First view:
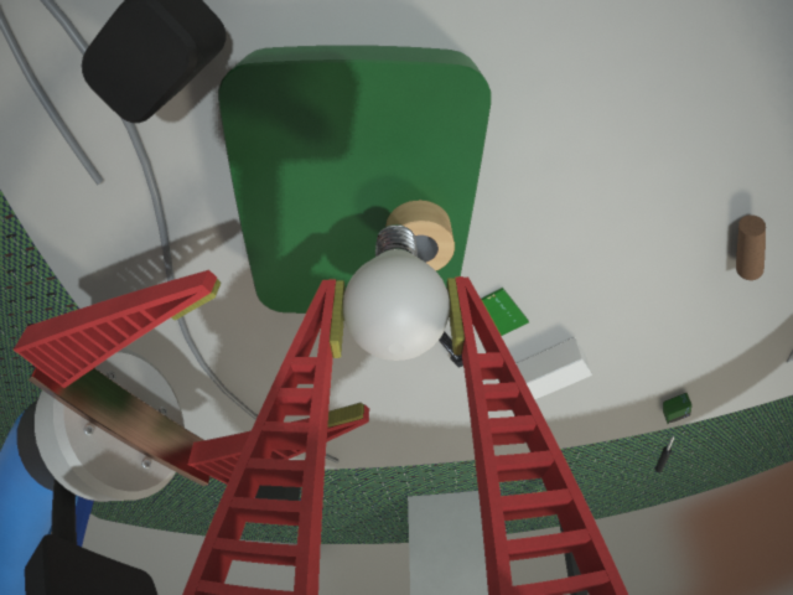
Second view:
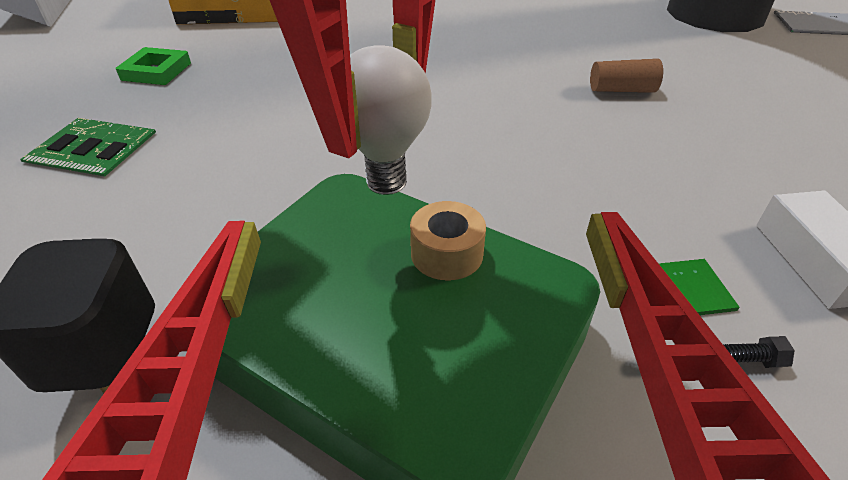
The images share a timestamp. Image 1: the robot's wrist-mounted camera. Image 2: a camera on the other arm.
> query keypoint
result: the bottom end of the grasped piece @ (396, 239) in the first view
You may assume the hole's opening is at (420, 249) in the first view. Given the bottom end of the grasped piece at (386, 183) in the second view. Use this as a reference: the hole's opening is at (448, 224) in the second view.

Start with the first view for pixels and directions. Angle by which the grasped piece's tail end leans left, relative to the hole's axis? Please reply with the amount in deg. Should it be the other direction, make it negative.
+1
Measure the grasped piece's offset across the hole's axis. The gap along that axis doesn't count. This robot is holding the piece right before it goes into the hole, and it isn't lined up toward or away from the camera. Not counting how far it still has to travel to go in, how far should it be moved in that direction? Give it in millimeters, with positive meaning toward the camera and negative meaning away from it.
-17.0 mm
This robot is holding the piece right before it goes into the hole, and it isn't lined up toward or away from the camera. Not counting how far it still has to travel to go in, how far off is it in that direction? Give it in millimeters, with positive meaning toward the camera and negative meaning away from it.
+17.0 mm
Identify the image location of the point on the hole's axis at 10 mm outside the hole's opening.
(421, 268)
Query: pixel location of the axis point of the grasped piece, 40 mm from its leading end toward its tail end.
(396, 346)
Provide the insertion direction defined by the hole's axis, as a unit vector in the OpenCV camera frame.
[-0.01, -0.71, 0.71]
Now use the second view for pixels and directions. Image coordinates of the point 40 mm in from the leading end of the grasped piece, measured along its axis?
(377, 53)
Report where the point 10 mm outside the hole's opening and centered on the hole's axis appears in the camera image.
(448, 199)
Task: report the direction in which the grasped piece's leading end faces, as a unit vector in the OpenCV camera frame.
[0.01, 0.72, 0.70]
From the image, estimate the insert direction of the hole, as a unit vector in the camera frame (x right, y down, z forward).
[0.00, 0.73, 0.69]
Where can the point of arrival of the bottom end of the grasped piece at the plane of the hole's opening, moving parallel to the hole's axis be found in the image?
(389, 222)
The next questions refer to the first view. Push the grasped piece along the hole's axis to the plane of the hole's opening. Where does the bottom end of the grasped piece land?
(395, 210)
